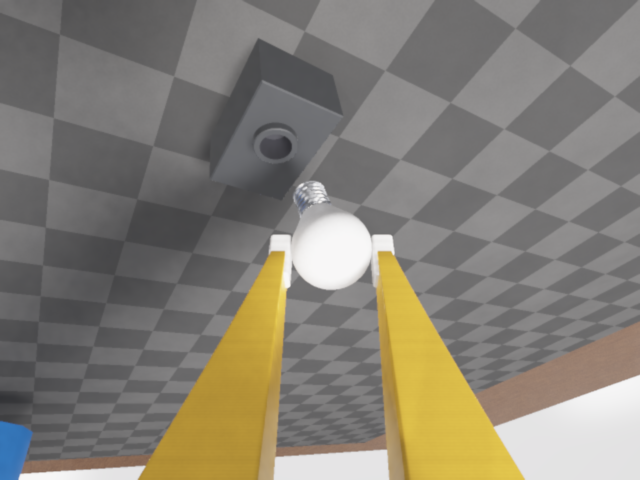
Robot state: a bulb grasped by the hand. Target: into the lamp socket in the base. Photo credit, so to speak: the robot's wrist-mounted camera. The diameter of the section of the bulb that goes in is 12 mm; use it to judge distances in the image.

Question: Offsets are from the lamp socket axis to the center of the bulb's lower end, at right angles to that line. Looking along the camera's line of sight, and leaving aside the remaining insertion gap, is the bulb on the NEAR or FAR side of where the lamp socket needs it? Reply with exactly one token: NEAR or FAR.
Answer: FAR
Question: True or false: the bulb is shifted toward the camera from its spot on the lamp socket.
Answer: False
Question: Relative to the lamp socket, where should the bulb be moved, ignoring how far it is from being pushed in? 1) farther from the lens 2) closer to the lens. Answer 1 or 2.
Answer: 2
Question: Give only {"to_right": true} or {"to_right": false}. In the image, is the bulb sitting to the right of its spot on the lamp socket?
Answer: {"to_right": true}
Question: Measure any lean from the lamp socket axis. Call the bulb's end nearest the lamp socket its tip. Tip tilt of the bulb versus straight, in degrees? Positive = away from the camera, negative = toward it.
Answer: +3°
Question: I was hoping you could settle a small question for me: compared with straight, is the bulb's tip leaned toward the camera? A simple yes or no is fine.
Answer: No
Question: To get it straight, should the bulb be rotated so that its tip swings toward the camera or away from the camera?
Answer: Toward the camera
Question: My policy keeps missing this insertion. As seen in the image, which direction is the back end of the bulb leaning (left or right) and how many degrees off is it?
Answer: Right, 9 degrees
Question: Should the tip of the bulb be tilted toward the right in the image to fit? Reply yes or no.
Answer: yes
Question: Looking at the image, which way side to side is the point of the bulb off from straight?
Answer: Left
